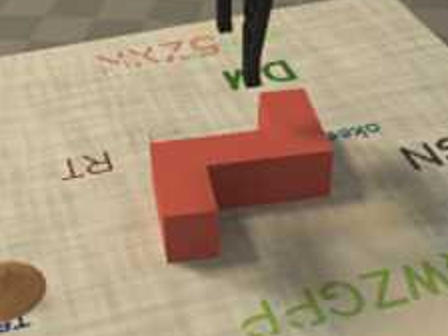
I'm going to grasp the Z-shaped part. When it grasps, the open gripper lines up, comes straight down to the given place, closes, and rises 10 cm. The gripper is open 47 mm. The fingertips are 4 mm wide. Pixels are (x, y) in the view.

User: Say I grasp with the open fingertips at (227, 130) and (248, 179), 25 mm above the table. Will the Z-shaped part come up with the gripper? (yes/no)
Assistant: yes
